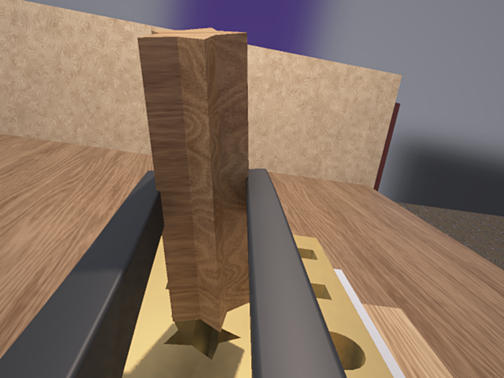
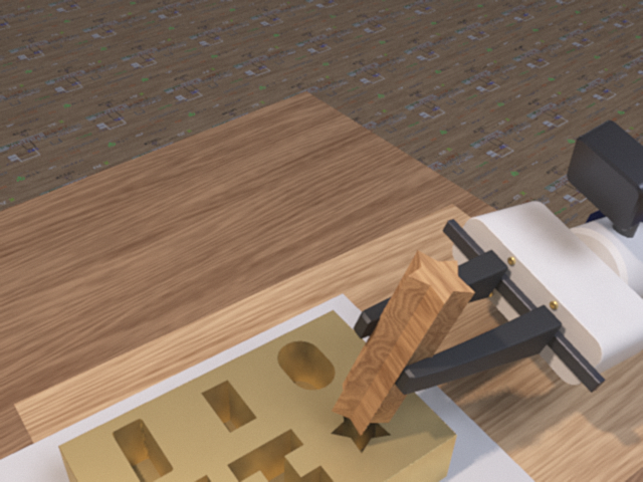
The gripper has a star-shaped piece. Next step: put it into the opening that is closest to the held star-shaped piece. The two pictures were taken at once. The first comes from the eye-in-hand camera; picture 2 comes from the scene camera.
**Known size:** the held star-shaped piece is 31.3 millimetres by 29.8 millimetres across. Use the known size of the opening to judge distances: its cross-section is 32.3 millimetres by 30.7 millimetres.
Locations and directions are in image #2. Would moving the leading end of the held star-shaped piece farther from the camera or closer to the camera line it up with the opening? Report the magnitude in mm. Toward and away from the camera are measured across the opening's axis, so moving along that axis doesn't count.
1 mm closer

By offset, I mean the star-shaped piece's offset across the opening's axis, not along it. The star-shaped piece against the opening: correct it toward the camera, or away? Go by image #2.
toward the camera

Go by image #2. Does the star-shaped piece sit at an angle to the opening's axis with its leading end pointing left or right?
Left

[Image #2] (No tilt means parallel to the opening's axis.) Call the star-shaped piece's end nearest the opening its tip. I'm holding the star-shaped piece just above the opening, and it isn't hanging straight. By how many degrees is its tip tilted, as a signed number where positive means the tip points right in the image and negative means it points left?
-16°
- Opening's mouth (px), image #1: [200, 332]
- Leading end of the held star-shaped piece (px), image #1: [209, 303]
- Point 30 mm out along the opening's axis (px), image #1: [211, 266]
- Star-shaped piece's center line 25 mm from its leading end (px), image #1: [205, 252]
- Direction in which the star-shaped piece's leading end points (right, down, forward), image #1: [0.01, 0.89, 0.45]
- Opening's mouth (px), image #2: [360, 426]
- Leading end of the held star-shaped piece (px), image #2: [359, 408]
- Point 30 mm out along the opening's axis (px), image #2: [364, 390]
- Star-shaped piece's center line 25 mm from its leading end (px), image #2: [377, 380]
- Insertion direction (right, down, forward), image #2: [-0.04, 0.76, 0.65]
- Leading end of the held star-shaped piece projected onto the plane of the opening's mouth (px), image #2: [358, 424]
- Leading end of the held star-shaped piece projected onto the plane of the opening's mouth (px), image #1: [204, 332]

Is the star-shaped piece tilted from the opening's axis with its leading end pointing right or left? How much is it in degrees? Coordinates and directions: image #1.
10° right

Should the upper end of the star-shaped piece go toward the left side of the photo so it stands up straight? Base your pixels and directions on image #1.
No

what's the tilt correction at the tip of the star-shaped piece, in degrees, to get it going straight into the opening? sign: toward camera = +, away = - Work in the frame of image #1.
+13°

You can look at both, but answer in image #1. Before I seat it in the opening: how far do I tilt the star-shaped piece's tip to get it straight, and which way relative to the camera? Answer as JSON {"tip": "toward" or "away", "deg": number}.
{"tip": "toward", "deg": 13}
